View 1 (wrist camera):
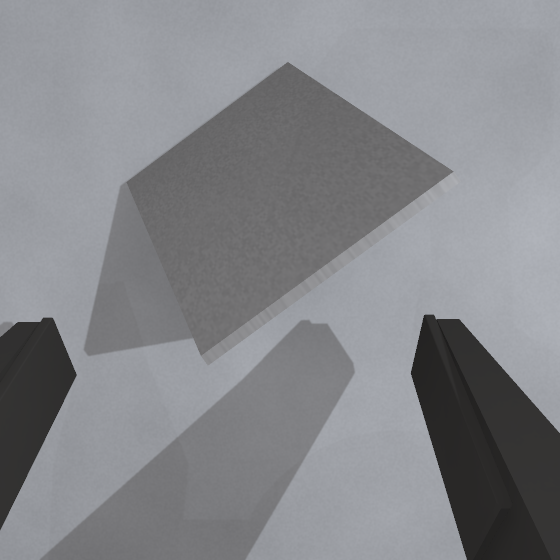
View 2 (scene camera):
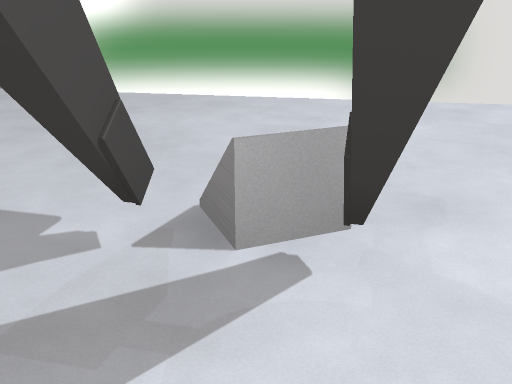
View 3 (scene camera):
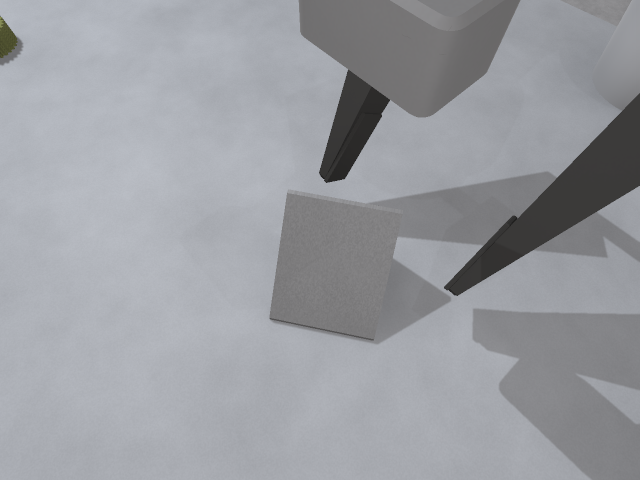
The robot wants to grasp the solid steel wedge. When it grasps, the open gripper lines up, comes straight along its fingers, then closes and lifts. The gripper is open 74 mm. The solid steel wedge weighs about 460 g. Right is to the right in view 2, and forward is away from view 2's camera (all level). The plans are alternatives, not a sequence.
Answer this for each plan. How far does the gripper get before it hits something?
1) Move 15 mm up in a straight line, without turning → All the way
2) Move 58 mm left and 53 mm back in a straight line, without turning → All the way
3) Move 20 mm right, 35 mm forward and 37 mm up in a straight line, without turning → All the way
